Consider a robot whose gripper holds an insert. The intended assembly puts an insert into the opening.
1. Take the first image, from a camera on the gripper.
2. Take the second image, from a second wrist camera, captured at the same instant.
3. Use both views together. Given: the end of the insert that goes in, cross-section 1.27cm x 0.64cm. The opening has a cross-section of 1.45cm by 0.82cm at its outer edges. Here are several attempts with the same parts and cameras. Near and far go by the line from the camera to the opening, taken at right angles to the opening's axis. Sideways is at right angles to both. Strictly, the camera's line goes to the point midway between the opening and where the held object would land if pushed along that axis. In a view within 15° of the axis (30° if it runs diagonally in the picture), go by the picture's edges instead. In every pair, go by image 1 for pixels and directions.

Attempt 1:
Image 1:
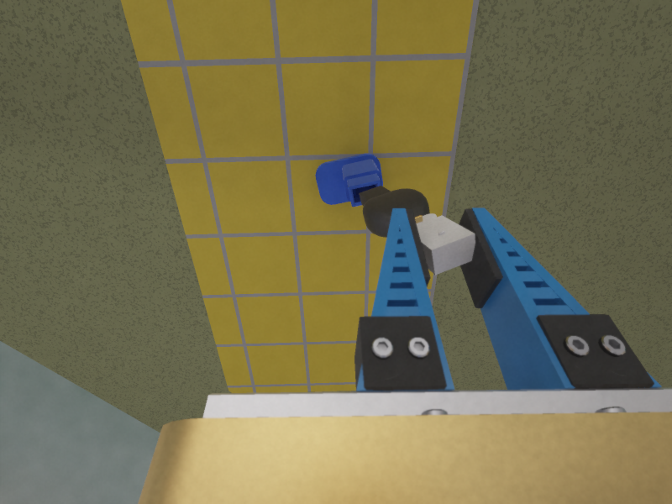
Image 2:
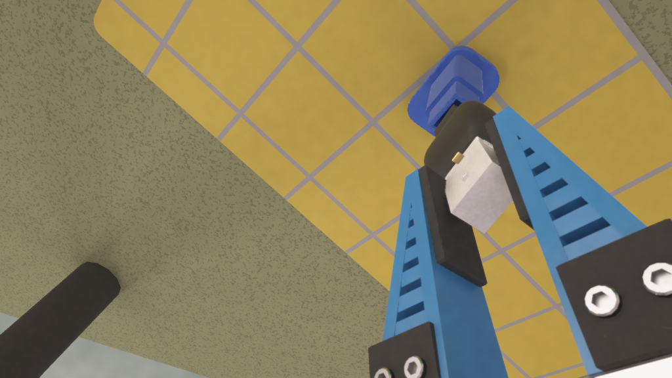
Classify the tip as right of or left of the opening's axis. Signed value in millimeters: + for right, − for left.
2.4

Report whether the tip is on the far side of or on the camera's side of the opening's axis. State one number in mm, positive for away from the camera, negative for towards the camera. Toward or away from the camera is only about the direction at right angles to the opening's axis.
-2.0

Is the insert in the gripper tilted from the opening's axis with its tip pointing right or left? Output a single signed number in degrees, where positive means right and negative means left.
-13.5

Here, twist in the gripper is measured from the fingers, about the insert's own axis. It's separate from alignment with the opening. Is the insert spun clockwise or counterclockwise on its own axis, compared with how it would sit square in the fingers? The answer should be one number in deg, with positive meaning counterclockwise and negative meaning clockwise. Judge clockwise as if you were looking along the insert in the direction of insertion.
15.7

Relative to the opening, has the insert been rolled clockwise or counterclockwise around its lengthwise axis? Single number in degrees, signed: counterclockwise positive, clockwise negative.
3.1

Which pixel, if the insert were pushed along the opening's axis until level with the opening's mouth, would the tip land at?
(368, 189)

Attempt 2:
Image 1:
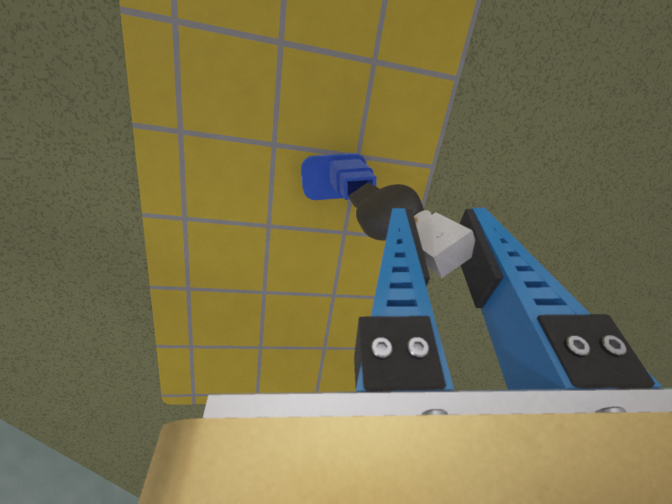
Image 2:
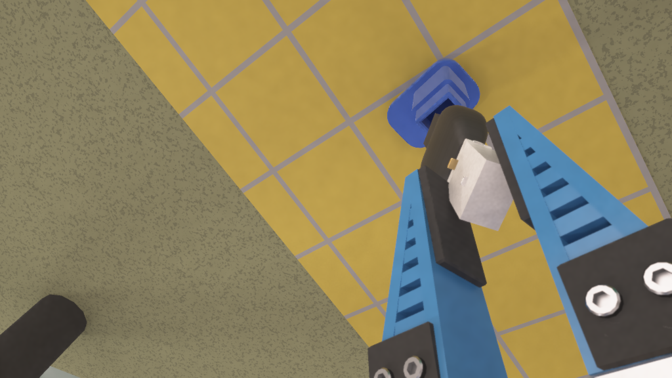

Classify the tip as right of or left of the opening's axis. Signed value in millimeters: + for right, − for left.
-2.7

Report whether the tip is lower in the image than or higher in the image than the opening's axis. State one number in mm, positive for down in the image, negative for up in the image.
0.1

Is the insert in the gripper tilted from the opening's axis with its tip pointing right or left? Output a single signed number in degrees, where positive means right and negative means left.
-10.6

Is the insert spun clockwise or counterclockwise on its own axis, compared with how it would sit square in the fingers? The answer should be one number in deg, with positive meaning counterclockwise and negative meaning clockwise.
29.0

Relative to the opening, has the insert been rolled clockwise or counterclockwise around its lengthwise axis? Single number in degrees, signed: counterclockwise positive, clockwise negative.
26.9

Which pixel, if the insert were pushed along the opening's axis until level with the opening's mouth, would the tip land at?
(355, 188)
